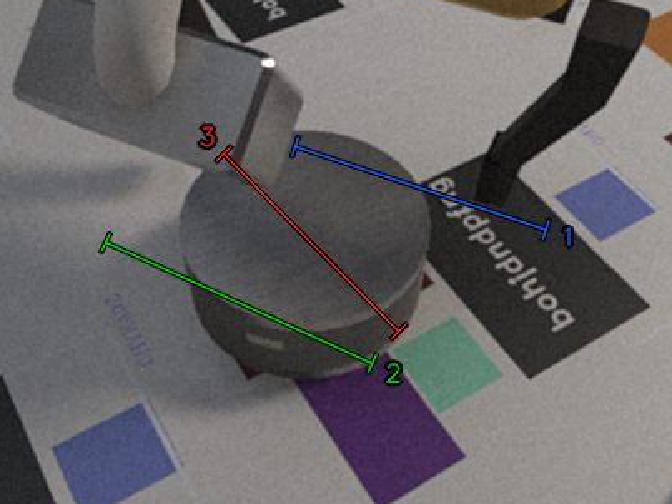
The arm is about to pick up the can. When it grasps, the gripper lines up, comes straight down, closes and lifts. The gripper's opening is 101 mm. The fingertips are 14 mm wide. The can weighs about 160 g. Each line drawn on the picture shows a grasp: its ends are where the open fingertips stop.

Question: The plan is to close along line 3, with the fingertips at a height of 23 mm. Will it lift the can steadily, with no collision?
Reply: Yes.
